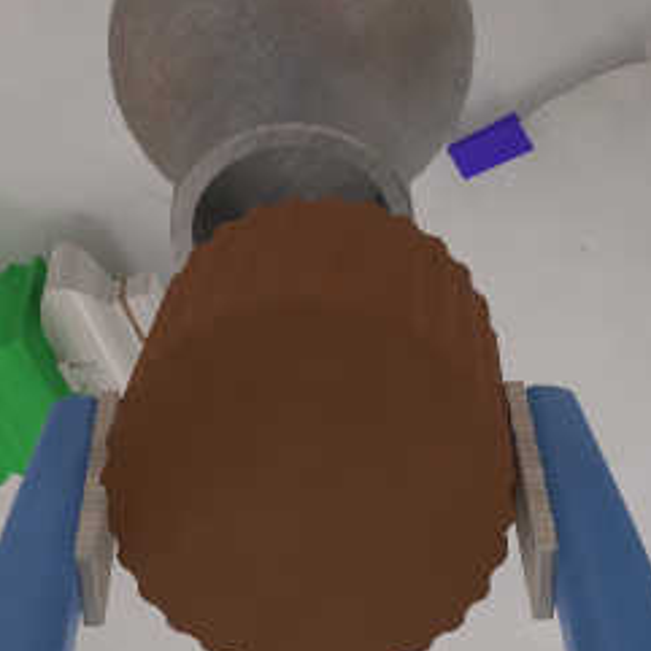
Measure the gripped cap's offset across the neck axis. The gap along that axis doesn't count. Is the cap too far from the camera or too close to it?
Too close to the camera, by 4.3 mm.
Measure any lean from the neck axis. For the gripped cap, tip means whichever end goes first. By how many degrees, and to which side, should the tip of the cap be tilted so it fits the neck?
4° to the left
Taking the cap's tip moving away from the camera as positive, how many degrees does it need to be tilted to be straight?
-13°
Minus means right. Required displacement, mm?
3.1 mm
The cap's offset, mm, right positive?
3.1 mm
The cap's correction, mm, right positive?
-3.1 mm
